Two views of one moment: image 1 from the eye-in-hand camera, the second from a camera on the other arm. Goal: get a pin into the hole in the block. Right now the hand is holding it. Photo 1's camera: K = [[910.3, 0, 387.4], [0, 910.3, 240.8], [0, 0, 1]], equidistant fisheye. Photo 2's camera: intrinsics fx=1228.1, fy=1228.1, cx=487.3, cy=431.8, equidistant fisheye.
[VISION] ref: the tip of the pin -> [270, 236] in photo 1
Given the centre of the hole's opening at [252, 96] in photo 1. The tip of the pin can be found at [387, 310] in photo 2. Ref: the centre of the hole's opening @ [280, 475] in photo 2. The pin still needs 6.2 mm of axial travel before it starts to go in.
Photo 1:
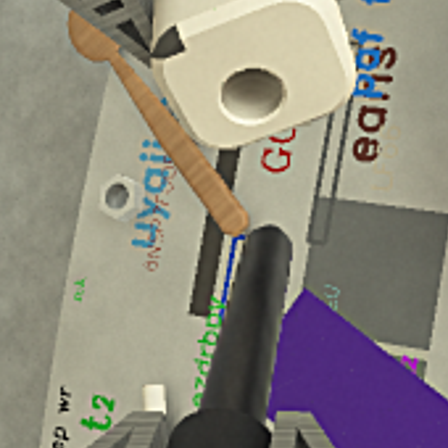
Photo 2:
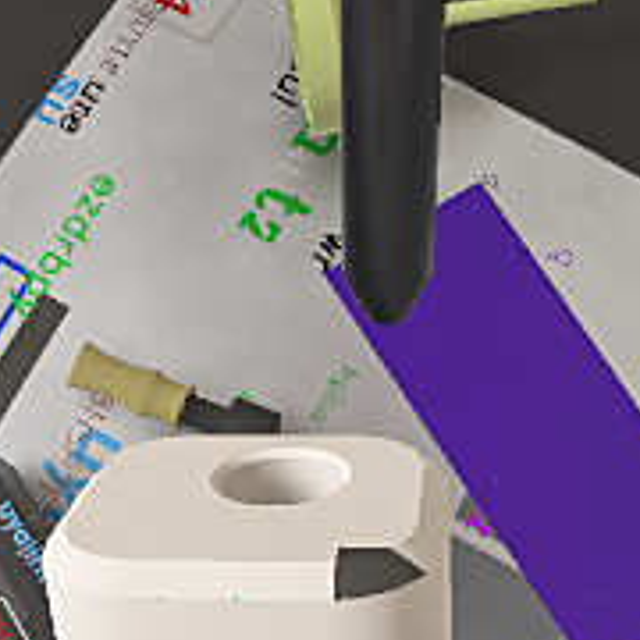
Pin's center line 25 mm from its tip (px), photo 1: [254, 310]
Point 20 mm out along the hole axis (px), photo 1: [262, 176]
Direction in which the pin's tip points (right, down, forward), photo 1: [-0.02, -0.43, 0.90]
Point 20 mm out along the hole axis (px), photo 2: [264, 220]
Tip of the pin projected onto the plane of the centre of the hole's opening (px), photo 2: [388, 373]
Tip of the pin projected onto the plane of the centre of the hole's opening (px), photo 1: [267, 212]
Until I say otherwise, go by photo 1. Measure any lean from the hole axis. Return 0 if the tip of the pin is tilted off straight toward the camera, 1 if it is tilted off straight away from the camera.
1
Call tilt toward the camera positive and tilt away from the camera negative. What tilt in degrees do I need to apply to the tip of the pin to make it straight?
+18°
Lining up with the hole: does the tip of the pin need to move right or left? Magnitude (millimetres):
0.2 mm left
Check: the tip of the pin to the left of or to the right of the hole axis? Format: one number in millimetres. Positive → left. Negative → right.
-0.2
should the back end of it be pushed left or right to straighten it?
right
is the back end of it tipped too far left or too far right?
left
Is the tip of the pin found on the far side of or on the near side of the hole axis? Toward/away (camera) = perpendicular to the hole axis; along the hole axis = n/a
Far side
